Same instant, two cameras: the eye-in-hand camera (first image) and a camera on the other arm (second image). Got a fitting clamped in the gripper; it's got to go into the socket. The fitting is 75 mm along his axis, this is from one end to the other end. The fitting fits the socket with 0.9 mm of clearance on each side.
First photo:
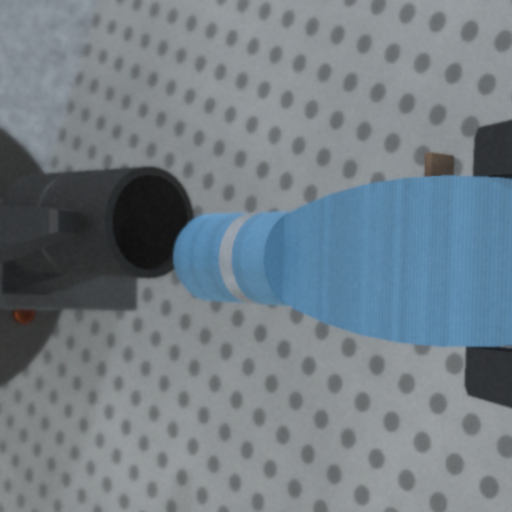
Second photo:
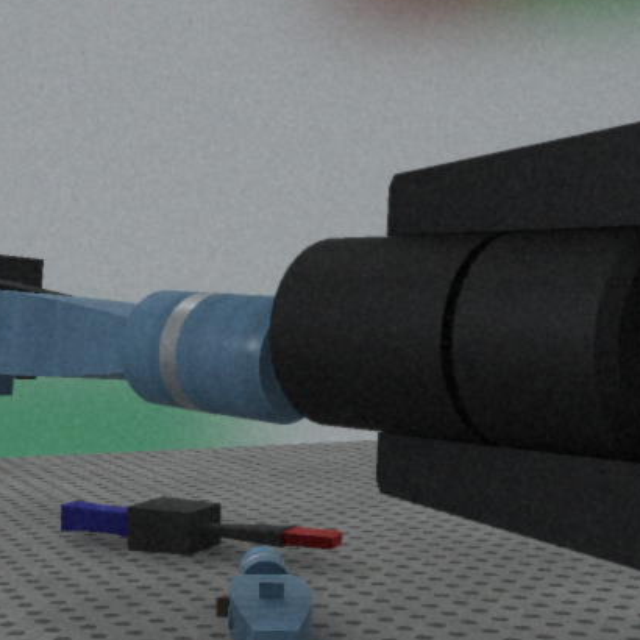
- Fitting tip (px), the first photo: (204, 257)
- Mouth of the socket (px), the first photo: (151, 222)
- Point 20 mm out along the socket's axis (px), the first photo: (237, 222)
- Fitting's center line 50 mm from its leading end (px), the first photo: (475, 262)
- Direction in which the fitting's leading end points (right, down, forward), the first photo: [-0.65, -0.04, 0.76]
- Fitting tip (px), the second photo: (299, 362)
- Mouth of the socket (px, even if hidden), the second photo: (336, 332)
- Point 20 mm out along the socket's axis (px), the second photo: (193, 326)
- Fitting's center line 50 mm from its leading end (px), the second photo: (18, 331)
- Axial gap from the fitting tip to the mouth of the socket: 9.3 mm
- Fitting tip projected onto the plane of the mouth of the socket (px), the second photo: (370, 366)
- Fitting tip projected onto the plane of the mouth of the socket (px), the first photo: (165, 255)
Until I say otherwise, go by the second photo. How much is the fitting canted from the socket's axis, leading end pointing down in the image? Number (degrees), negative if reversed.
2
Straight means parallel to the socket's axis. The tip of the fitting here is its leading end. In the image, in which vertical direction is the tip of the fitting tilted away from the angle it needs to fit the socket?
Down
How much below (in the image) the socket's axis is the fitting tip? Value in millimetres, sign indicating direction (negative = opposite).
3.1
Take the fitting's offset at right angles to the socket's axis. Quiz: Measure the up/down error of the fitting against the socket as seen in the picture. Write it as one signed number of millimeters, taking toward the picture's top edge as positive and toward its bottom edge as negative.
-3.1 mm
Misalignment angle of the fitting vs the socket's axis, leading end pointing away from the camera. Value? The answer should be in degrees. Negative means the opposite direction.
1
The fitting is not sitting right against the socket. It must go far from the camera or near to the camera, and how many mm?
Near to the camera, by 5.1 mm.
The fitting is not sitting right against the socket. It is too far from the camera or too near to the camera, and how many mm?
Too far from the camera, by 5.1 mm.
